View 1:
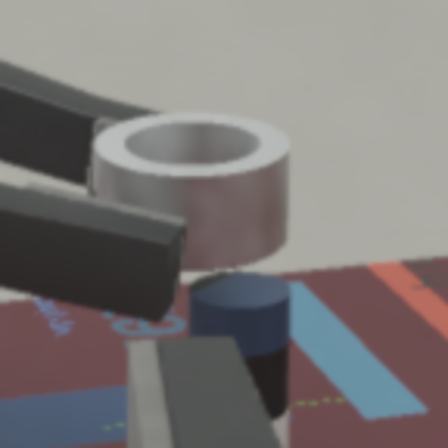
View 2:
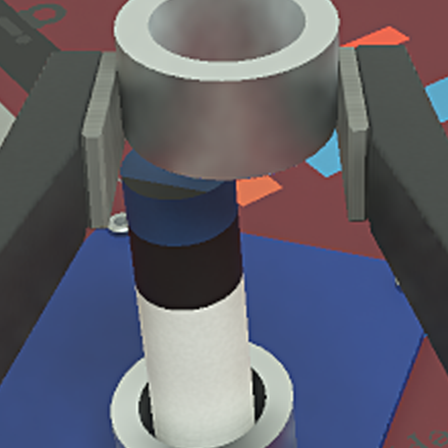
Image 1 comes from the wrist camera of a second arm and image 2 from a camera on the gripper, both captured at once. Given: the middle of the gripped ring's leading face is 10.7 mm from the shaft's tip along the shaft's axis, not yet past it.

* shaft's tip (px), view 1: (239, 288)
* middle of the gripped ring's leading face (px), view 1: (192, 236)
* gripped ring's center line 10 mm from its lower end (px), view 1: (192, 172)
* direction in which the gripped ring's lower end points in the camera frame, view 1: [0.01, 0.92, 0.39]
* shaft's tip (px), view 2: (177, 164)
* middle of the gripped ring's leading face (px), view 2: (230, 117)
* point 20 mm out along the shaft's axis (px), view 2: (164, 40)
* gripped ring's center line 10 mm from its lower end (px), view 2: (228, 52)
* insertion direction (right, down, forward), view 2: [0.02, 0.87, 0.50]
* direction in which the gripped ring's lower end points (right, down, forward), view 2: [-0.01, 0.87, 0.49]
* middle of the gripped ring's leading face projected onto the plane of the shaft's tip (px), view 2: (236, 183)
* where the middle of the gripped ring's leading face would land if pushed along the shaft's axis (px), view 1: (192, 303)
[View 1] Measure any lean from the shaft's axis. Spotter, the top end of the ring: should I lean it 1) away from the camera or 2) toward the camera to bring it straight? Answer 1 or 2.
1
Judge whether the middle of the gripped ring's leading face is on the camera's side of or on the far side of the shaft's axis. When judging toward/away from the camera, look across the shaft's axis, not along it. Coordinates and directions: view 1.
camera's side
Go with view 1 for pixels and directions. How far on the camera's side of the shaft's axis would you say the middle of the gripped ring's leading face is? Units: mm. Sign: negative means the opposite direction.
6.4
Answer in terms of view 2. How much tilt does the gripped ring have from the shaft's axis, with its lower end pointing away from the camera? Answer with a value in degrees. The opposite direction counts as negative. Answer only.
-0.1
